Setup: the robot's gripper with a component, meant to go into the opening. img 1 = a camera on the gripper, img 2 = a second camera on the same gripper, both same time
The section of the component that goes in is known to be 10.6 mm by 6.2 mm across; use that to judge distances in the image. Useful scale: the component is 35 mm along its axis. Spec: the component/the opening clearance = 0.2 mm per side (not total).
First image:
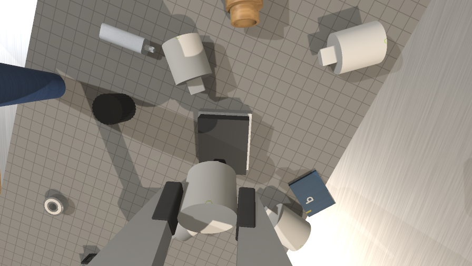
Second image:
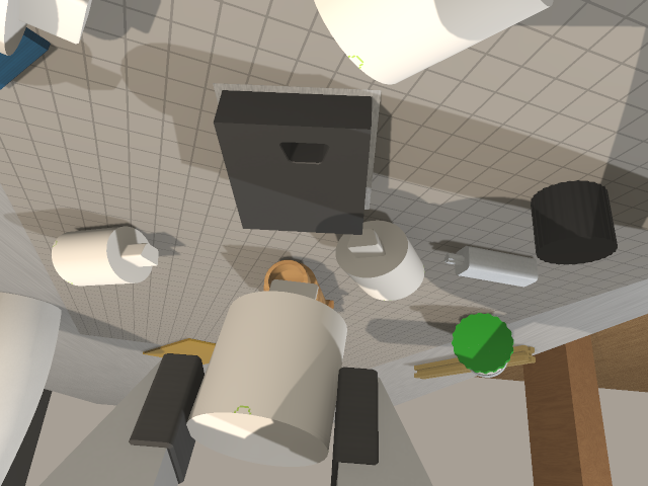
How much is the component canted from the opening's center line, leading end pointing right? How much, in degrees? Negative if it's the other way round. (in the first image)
-8

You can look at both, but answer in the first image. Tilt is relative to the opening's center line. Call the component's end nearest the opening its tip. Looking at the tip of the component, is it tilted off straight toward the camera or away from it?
Toward

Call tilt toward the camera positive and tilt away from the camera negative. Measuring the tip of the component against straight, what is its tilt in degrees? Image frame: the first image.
+11°

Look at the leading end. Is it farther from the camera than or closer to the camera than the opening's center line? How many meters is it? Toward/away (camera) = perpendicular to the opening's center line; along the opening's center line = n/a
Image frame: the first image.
0.014 m closer

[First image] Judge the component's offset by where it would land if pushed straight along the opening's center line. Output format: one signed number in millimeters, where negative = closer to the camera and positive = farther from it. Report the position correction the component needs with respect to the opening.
14

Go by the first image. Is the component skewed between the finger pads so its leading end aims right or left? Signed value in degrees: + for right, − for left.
-5
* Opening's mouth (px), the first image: (219, 163)
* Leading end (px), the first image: (213, 164)
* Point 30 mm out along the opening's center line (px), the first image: (212, 188)
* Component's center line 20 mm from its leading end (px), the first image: (210, 192)
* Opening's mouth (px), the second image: (304, 153)
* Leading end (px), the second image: (296, 290)
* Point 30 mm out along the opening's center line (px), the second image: (290, 265)
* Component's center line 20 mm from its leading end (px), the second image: (275, 367)
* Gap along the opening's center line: 0.028 m
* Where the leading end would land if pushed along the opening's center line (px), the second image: (307, 192)
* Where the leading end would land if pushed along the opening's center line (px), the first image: (219, 144)
